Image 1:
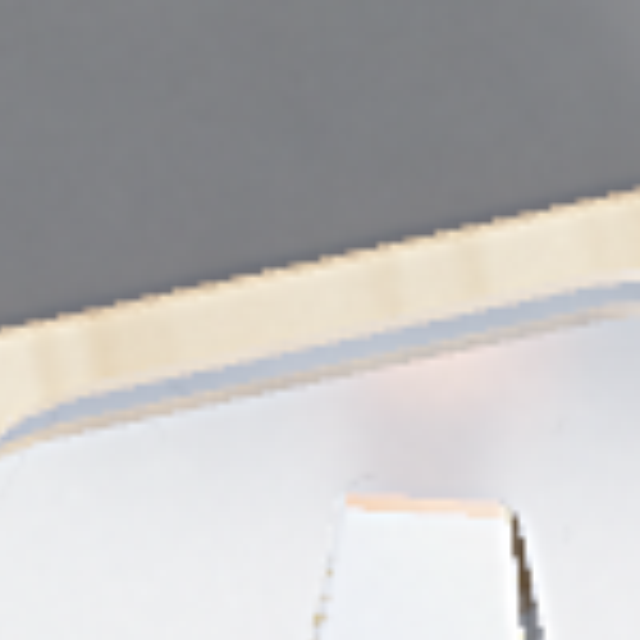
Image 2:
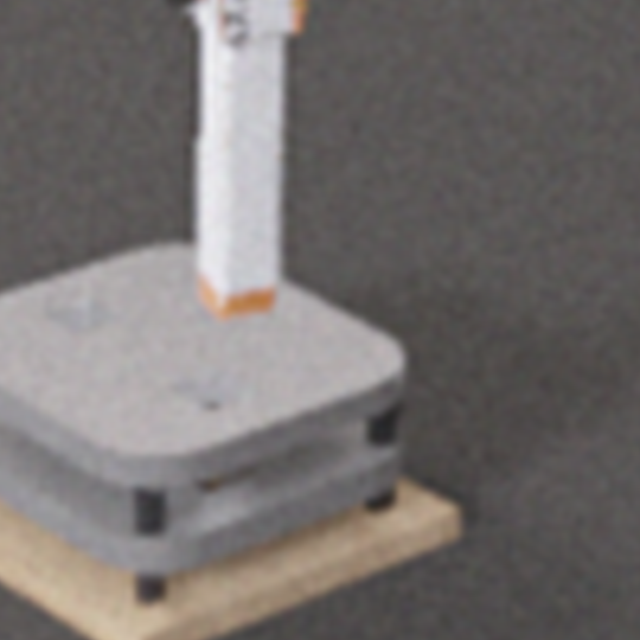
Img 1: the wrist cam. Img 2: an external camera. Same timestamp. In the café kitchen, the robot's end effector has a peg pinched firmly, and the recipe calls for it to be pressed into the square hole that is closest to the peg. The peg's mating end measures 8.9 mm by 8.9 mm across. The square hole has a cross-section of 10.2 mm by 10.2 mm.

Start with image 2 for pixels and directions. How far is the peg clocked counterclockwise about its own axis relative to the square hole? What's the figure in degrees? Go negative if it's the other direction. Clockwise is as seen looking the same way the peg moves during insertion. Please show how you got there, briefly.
Across its tip, its midline runs from (210, 307) to (265, 297)
Matched to the square hole, that would run from (214, 310) to (261, 294)
So it's rolled about 16° clockwise
Answer: -16

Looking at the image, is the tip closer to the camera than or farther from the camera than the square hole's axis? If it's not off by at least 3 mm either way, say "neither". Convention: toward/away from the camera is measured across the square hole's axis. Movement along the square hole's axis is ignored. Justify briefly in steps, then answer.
Image 2: tip at (238, 302), square hole at (214, 389)
Image 1: tip at (417, 583), square hole at (445, 602)
Let g be the gap along the axis, d the offset away from image 2's camera, and s the offset to the right in image 2
s ≈ 3.5 mm
In image 2 it looks 13.0 mm out along the axis: 0.89 g + 0.46 d = 13.0
In image 1 it looks -1.0 mm out along the axis: 0.24 g + 0.87 d - 0.43 s = -1.0
Solving: g = 16.7 mm, d = -4.0 mm
Answer: Closer
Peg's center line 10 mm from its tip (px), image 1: (415, 626)
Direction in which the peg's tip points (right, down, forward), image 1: [0.08, -0.18, 0.98]
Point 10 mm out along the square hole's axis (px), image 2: (214, 330)
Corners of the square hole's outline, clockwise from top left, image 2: (166, 386), (219, 368), (261, 391), (208, 410)
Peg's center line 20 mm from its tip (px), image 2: (240, 181)
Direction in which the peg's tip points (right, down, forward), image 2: [-0.08, 0.89, 0.44]
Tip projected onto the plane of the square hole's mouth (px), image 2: (237, 400)
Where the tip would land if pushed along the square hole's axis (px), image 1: (420, 516)
